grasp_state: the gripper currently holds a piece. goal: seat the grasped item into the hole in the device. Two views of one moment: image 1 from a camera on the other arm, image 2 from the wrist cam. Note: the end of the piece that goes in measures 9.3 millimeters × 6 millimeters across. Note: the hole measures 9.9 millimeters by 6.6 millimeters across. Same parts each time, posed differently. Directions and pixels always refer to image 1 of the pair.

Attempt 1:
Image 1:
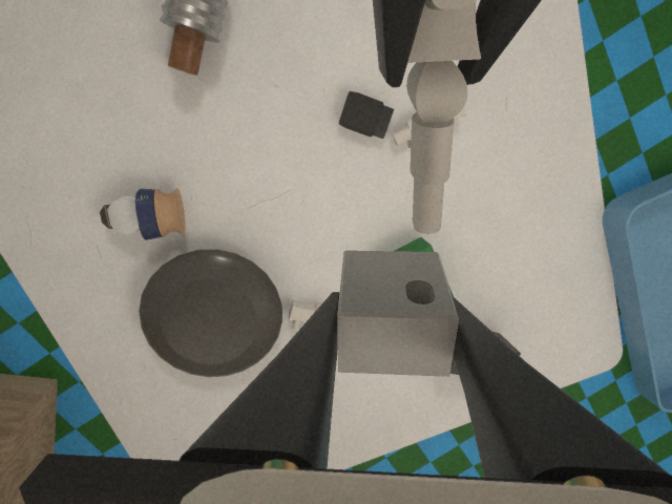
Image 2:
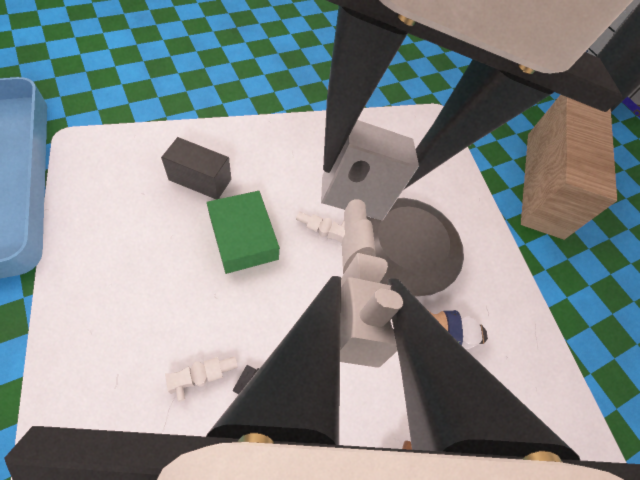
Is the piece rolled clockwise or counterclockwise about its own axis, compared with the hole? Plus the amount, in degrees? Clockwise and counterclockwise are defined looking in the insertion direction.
0°

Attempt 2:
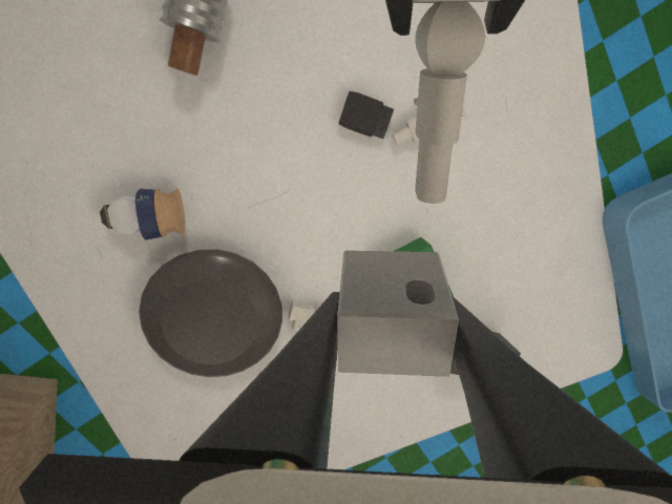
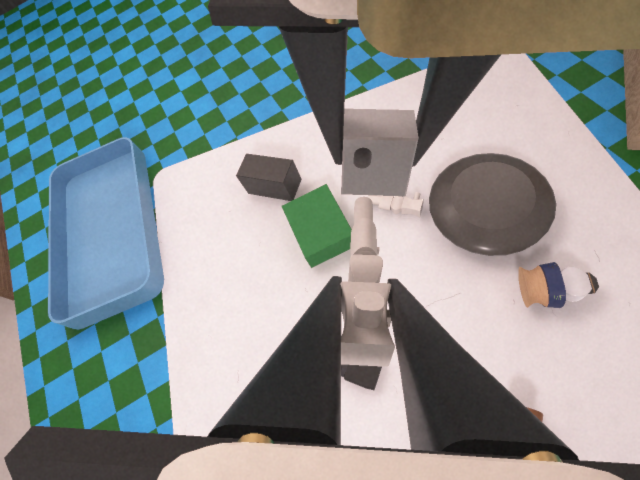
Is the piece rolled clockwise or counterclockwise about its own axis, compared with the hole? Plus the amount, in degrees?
0°

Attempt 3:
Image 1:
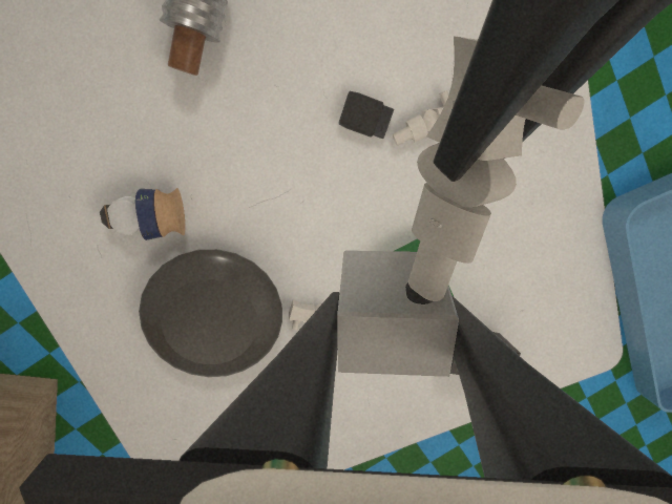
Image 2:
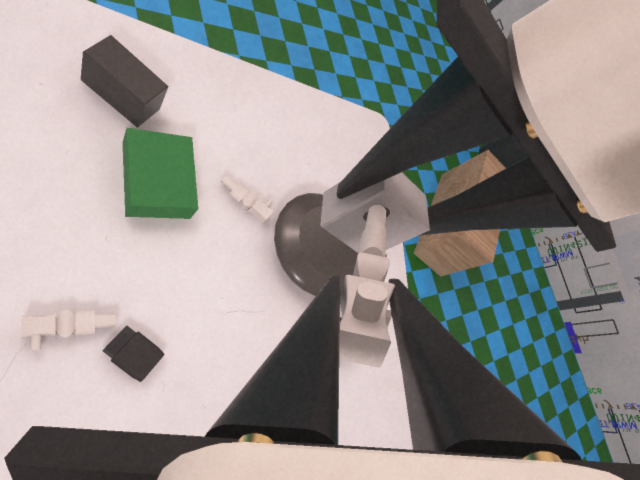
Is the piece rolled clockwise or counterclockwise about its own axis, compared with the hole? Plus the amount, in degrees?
Counterclockwise, 41°

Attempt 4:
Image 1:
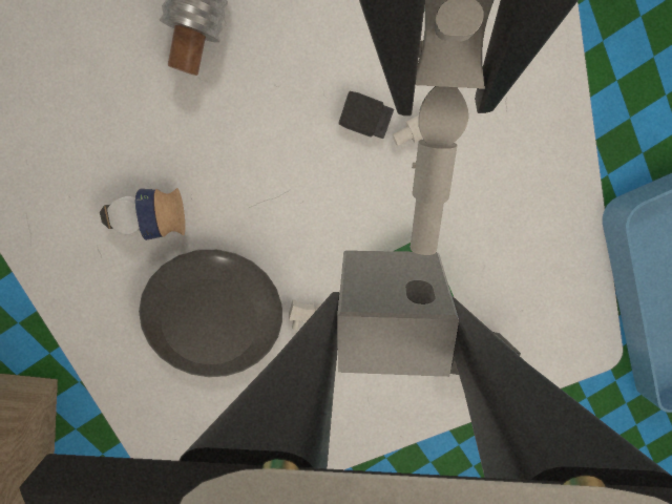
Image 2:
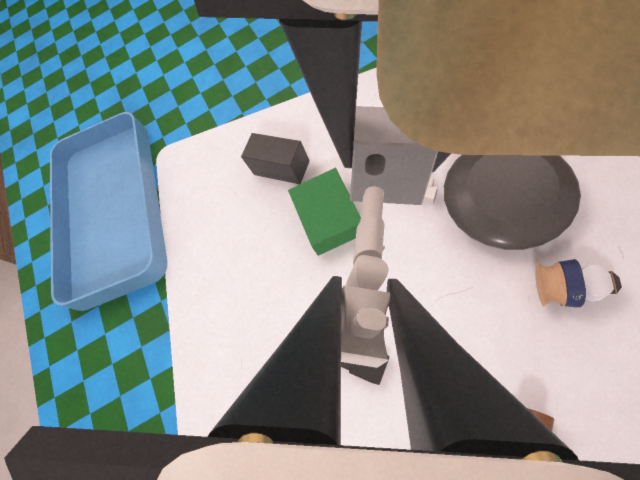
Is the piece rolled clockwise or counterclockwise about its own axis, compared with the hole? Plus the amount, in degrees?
Clockwise, 7°
